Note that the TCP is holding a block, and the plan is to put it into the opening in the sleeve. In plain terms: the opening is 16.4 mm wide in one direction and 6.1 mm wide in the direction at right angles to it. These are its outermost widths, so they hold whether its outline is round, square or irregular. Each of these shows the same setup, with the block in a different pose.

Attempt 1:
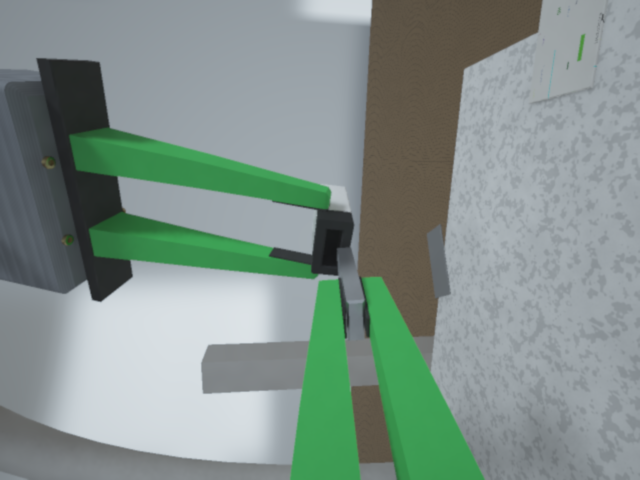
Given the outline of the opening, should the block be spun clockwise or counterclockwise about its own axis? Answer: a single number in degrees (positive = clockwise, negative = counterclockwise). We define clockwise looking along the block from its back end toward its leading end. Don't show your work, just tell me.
+11

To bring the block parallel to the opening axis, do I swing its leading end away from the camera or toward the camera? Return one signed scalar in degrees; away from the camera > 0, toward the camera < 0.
-1

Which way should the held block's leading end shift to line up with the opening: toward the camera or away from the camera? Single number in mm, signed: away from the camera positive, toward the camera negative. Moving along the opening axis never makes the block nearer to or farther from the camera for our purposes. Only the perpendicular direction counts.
-7
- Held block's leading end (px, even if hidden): (344, 264)
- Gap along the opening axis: 1 mm

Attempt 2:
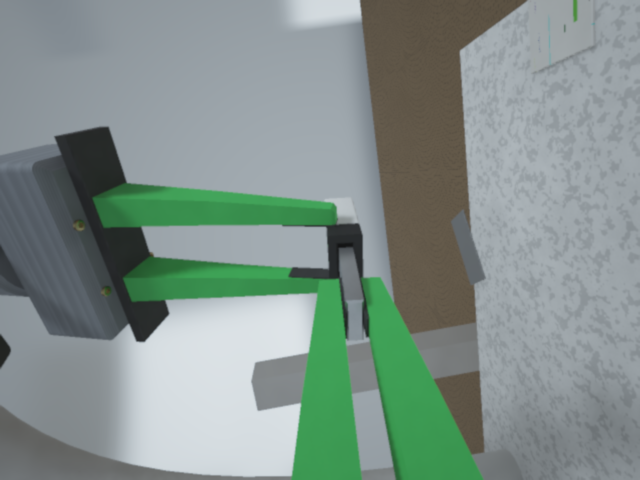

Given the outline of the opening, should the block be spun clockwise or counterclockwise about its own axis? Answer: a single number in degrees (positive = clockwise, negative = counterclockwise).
0

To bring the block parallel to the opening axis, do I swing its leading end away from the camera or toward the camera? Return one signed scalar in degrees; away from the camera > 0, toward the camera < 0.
0

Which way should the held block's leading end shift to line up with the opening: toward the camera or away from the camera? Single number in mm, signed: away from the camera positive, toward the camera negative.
0
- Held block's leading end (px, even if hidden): (346, 264)
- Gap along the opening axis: 2 mm

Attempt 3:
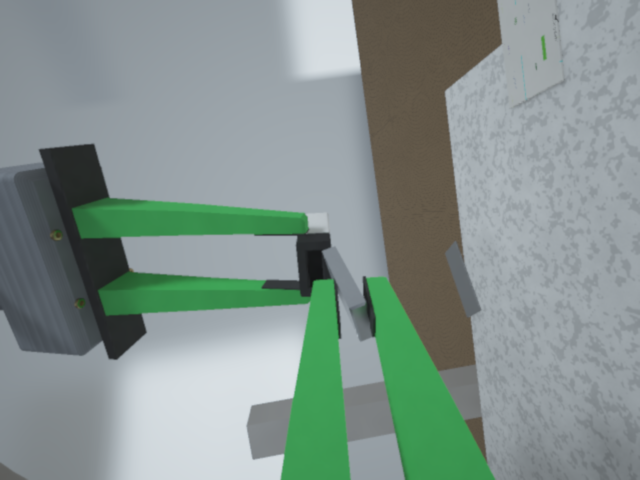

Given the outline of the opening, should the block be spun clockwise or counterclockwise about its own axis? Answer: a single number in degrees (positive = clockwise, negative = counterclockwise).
+14

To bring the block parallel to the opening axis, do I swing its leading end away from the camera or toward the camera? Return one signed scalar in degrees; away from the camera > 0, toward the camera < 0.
+10

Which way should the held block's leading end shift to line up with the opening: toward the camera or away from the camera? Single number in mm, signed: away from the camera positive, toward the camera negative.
+4
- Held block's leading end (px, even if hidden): (333, 263)
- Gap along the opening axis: 2 mm

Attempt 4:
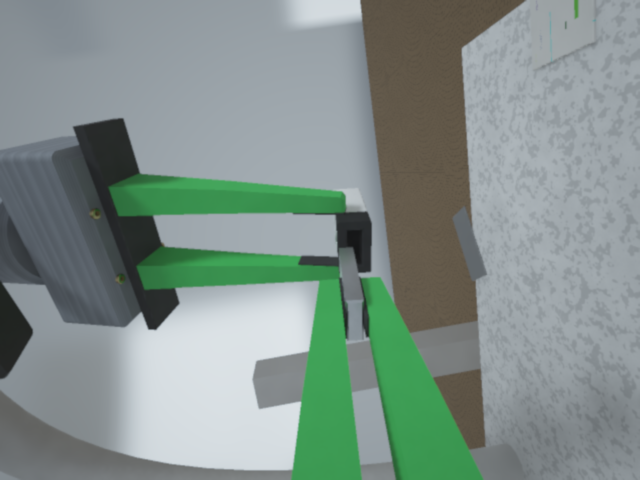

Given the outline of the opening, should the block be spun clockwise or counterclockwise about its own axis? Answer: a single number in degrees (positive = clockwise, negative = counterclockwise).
0

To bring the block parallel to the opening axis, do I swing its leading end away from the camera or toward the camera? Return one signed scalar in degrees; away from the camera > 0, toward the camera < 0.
0

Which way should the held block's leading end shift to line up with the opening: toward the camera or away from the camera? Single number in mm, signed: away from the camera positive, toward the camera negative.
-2
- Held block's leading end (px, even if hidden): (346, 264)
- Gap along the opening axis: 8 mm

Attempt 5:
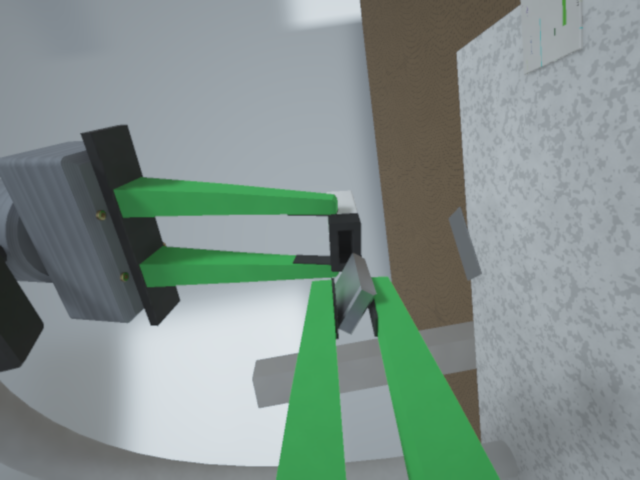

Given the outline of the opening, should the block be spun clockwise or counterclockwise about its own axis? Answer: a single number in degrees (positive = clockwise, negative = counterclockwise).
-31

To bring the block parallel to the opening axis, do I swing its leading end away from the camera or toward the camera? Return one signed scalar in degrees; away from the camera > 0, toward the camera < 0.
-12

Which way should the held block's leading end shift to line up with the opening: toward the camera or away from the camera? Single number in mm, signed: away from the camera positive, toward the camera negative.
-2
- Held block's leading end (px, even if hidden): (349, 271)
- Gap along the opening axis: 17 mm

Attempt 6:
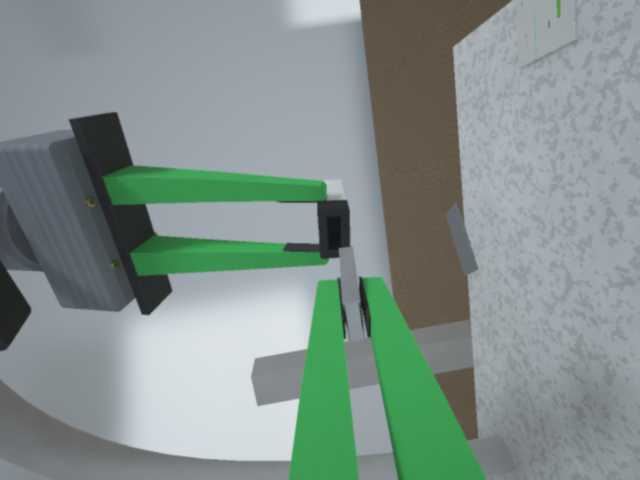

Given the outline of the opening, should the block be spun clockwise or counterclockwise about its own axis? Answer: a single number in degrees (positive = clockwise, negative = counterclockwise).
+6

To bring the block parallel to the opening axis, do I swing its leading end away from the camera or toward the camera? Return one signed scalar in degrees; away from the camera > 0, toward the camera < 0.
+1

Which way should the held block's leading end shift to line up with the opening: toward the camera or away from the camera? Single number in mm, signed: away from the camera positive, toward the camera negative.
-5
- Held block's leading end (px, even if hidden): (348, 263)
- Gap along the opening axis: 19 mm
